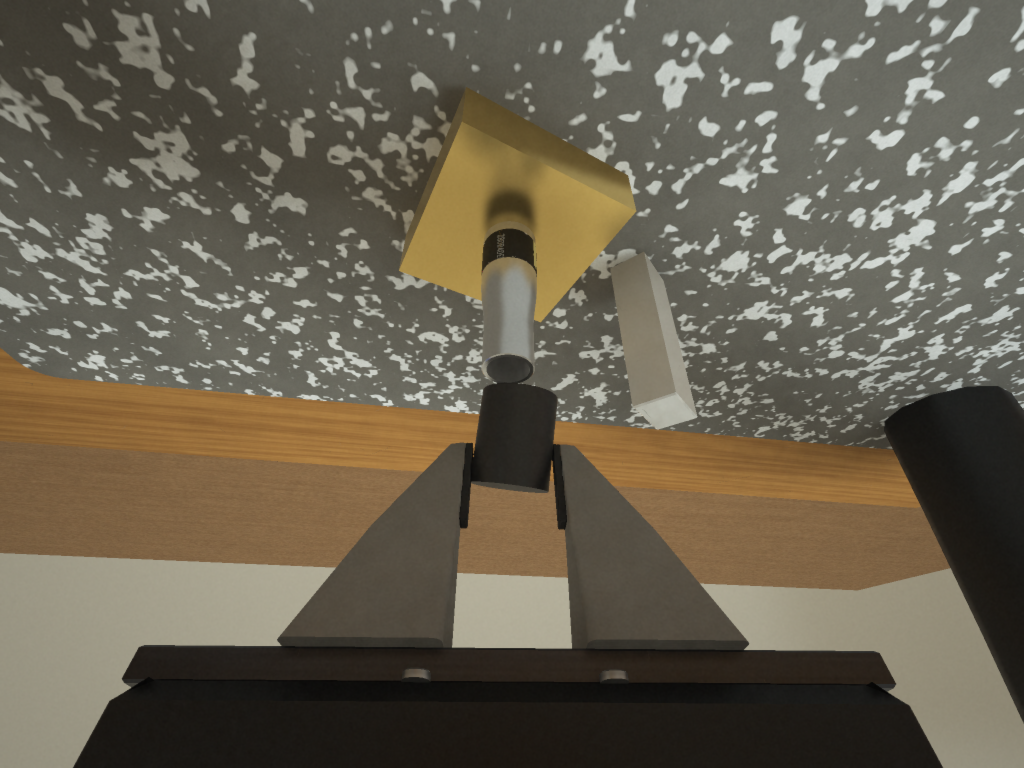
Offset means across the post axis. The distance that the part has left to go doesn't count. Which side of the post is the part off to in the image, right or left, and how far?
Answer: Right, 3.6 mm
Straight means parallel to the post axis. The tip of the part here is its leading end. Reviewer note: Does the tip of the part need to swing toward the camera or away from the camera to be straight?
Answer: The tip needs to swing 17° away from the camera.
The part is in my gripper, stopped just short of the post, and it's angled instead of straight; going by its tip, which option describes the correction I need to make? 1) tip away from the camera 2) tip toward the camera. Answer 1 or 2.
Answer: 1
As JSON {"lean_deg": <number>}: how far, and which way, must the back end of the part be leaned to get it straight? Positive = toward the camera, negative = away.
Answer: {"lean_deg": 17}
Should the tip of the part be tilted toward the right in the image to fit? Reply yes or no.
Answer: no
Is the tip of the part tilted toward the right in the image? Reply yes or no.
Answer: yes
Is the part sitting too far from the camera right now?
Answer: Yes
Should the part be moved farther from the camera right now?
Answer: No
